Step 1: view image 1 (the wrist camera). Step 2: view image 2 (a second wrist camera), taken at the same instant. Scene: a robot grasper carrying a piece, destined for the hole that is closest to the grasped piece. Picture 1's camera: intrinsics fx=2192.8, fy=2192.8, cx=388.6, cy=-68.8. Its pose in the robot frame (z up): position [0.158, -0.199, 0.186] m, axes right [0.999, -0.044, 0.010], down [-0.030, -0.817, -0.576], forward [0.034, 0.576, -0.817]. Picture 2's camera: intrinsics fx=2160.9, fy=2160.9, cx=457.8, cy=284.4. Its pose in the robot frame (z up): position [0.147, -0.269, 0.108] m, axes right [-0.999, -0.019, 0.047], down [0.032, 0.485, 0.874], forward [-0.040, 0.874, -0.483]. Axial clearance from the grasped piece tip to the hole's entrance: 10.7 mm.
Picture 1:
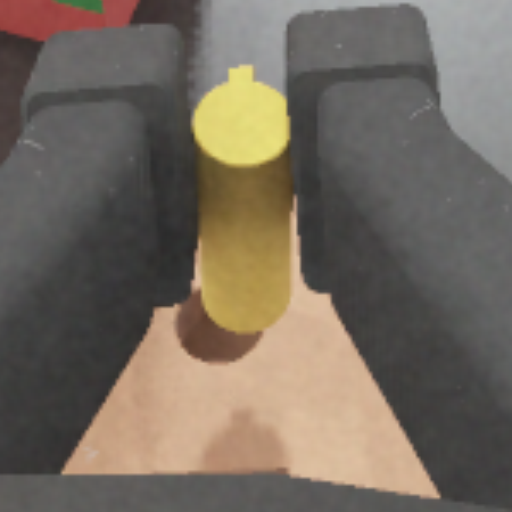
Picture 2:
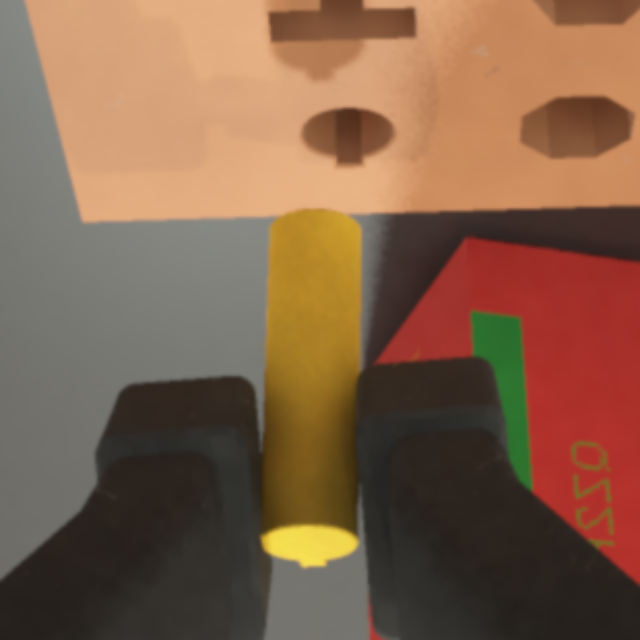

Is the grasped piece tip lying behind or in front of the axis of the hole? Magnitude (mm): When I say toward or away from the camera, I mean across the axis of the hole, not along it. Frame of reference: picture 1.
In front, 2.8 mm

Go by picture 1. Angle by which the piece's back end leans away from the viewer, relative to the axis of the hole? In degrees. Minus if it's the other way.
1

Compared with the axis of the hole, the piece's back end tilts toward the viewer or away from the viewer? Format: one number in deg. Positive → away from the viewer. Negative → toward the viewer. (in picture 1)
1

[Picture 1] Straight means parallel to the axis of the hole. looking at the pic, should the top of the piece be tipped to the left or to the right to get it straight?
left

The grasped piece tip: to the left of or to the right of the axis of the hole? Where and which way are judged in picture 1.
Right

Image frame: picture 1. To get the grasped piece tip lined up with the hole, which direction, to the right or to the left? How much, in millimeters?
Left, 2.5 mm

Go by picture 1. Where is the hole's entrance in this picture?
(219, 322)

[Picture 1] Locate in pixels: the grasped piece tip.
(246, 293)

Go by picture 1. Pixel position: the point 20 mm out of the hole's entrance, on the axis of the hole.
(206, 214)

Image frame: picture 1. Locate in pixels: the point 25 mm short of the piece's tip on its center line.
(243, 135)

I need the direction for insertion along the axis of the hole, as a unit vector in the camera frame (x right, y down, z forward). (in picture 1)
[-0.01, 0.58, 0.82]

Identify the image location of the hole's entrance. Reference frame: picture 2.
(348, 134)

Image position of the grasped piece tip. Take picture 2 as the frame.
(315, 230)

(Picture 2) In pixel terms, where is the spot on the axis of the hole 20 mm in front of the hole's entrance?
(353, 346)

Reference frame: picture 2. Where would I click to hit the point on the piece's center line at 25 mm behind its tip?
(309, 521)

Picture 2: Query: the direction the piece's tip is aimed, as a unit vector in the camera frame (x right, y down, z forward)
[-0.01, -0.89, 0.46]

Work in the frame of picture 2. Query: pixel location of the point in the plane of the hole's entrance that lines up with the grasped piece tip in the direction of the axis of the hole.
(313, 119)

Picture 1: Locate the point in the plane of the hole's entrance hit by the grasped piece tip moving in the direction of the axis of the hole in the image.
(251, 347)

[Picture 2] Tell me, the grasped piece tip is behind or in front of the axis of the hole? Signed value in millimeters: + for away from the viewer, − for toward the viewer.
-2.4

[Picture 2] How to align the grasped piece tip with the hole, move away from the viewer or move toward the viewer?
Away
